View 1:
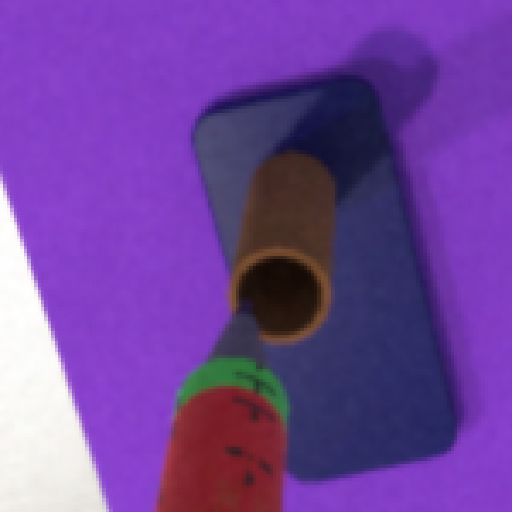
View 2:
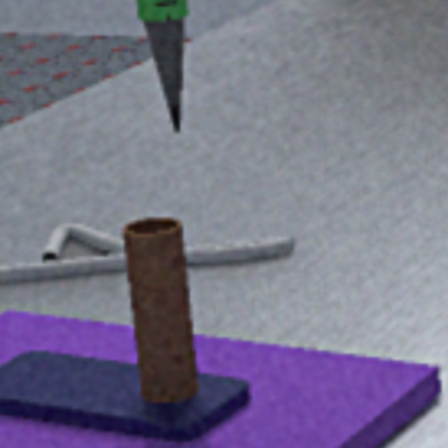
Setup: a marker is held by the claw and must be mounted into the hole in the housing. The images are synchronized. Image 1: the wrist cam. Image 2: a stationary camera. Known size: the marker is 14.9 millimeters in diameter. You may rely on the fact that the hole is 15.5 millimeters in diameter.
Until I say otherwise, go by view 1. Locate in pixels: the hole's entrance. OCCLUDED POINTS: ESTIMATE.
[279, 296]
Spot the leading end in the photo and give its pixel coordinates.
[244, 303]
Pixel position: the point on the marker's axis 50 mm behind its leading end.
[225, 462]
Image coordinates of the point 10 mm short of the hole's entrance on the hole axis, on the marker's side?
[276, 319]
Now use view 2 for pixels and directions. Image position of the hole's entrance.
[152, 226]
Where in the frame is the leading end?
[177, 131]
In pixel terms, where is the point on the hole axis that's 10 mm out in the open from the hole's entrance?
[148, 195]
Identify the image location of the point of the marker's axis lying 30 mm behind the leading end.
[165, 33]
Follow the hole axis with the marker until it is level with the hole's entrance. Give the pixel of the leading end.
[187, 228]
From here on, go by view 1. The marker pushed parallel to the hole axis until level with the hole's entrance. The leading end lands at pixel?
[257, 233]
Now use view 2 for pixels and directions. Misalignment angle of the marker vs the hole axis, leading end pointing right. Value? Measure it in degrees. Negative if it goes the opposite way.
1
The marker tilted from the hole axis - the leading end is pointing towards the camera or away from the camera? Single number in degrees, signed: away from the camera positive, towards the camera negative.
1
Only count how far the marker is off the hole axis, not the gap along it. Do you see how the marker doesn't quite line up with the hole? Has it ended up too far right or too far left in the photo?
It's ended up too far right.
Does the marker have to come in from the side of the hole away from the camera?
No
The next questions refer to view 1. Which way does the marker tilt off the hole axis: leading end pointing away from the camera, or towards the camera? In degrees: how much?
0 degrees
